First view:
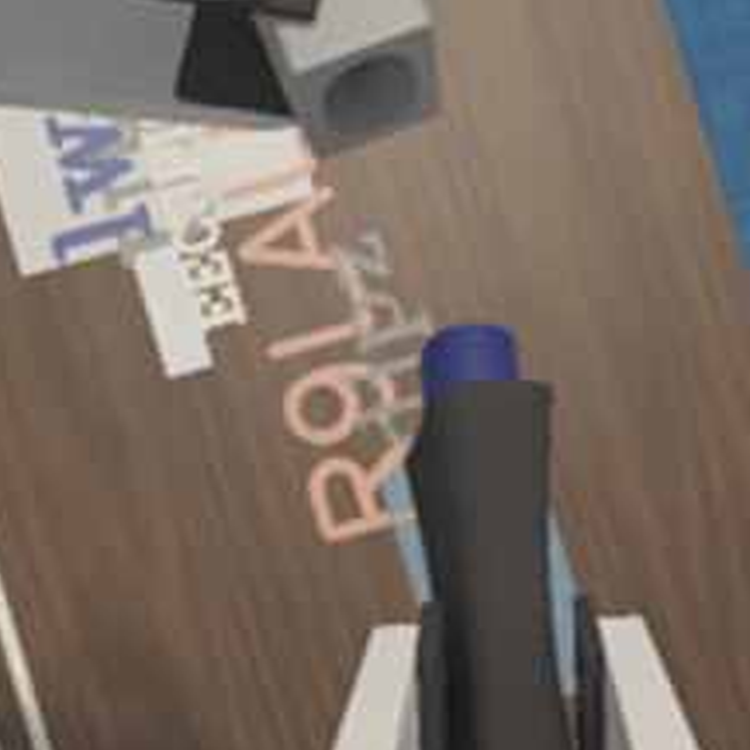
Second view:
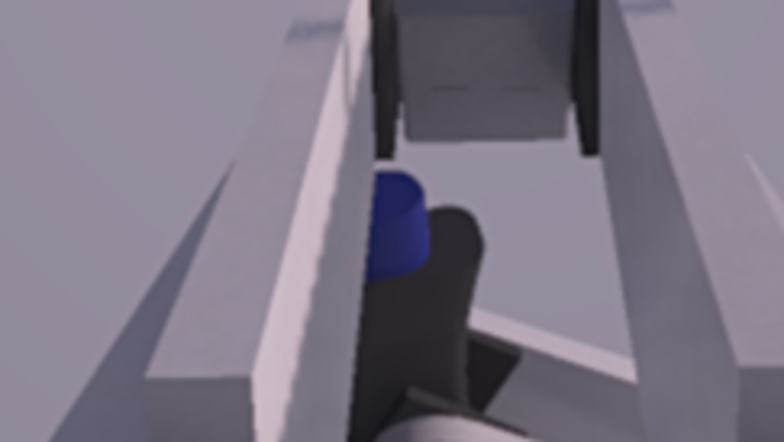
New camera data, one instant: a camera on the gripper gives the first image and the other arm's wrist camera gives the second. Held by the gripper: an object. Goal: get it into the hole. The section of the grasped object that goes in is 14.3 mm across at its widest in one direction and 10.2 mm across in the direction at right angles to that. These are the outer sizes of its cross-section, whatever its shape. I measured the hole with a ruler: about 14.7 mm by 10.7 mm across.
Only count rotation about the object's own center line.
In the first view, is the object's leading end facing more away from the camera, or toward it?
away
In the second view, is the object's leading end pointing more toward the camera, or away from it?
toward
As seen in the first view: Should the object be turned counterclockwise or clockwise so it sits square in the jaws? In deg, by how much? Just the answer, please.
counterclockwise, 13 degrees
